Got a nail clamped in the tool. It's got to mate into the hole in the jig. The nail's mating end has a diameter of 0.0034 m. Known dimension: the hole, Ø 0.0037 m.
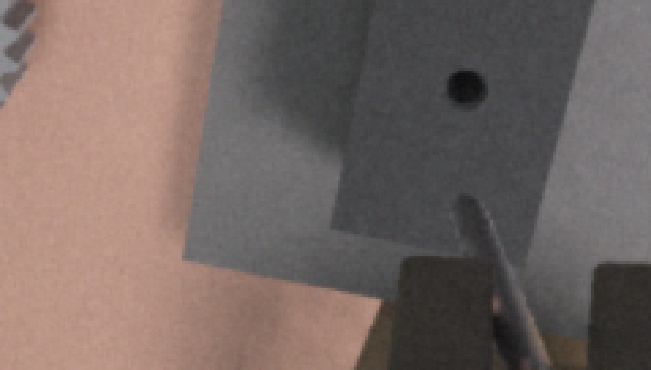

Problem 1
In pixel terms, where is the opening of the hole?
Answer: (464, 88)
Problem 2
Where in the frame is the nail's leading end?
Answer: (461, 194)
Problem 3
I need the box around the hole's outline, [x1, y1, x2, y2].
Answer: [446, 71, 482, 105]
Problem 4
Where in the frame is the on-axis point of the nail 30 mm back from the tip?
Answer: (517, 340)
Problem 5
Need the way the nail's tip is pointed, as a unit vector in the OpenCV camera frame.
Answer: [-0.14, -0.38, 0.91]
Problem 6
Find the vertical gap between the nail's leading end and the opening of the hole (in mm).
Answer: 19 mm
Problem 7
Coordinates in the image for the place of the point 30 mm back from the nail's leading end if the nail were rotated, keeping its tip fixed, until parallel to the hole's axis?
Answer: (451, 365)
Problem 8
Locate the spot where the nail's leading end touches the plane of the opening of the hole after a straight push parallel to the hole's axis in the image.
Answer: (466, 116)
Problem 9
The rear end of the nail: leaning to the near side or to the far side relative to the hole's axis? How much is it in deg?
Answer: Near side, 4 degrees
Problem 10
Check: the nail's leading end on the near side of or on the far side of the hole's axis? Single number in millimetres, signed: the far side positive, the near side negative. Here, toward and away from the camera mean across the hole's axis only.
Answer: 3
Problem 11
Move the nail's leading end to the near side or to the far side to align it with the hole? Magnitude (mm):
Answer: Near side, 3 mm
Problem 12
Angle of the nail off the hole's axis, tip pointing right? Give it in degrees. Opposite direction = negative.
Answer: -9
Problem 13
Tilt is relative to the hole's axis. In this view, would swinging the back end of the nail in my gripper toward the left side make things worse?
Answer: No
